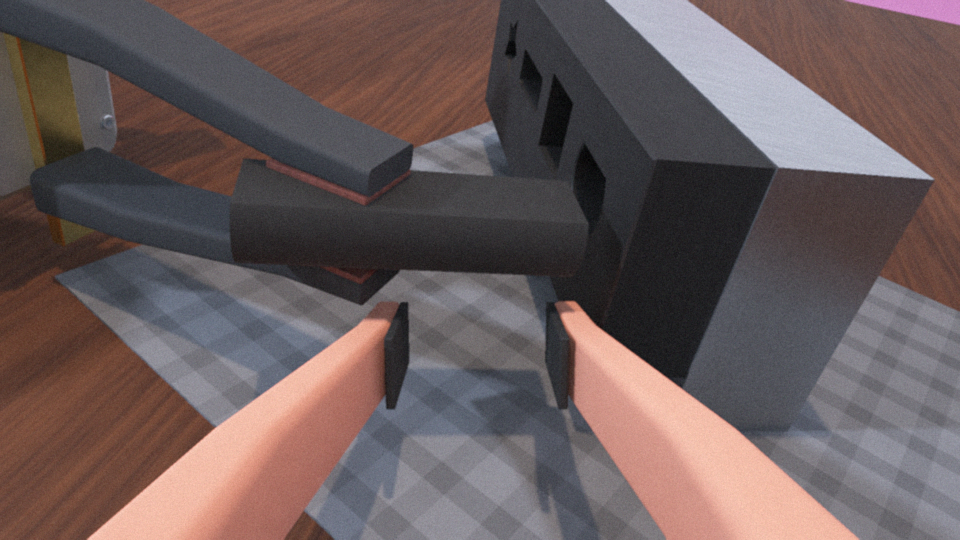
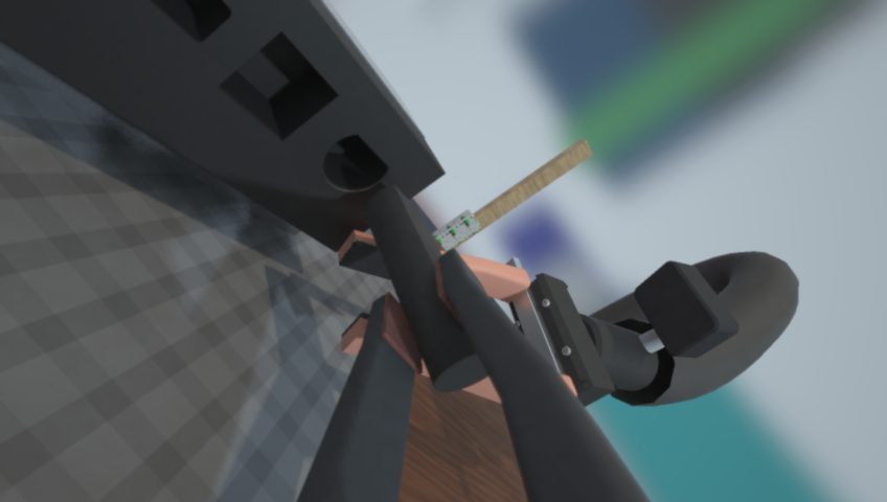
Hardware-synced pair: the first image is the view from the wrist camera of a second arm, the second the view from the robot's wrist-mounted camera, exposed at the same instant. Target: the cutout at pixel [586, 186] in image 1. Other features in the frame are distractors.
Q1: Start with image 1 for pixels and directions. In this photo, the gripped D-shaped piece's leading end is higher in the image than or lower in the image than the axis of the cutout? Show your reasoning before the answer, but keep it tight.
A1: Tip at [570, 226], cutout at [586, 186]
Gap along the axis ≈ 10.6 mm
Pushed straight in, it lands at [608, 228]
Its miss has a component of 40.2 px toward the bottom of the picture
Scale that way ≈ 3.57 px/mm
Offset = 40.2 / 3.57 = 11.3 mm
Answer: lower
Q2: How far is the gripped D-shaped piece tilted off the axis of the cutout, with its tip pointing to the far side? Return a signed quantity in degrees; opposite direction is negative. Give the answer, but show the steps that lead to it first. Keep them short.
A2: If it were straight, the gripped D-shaped piece would be seen about 71° from end-on
It's seen about 71° from end-on
Its back end leans 71 - 71 = 0°
Answer: 0
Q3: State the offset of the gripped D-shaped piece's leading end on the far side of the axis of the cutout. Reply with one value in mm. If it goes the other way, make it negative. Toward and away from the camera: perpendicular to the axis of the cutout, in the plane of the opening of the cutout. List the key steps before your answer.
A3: Image 1: tip at [570, 226], cutout at [586, 186]
Image 2: tip at [393, 207], cutout at [357, 164]
Let g be the gap along the axis, d the offset away from image 1's camera, and s the offset downward in image 1
s ≈ 11.3 mm
In image 1 it looks 3.3 mm out along the axis: 0.94 g + 0.34 d - 0.01 s = 3.3
In image 2 it looks 7.1 mm across the axis (right is positive): -0.74 d - 0.67 s = 7.1
Solving: g = 10.8 mm, d = -19.8 mm
Answer: -19.8
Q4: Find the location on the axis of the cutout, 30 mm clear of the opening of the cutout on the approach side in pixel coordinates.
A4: [487, 180]
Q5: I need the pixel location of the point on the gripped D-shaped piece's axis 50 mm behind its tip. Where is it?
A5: [381, 215]
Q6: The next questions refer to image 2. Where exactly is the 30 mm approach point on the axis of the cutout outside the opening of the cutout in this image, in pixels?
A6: [378, 211]
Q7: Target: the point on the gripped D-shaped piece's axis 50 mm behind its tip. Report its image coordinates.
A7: [433, 293]
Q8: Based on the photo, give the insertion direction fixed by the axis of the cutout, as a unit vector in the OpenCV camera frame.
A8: [-0.38, -0.73, 0.57]
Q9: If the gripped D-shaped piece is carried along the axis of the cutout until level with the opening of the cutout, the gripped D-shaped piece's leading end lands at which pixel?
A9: [386, 193]
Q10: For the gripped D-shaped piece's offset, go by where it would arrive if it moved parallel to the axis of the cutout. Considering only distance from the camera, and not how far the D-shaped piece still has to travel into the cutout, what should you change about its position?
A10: Move it closer to the camera
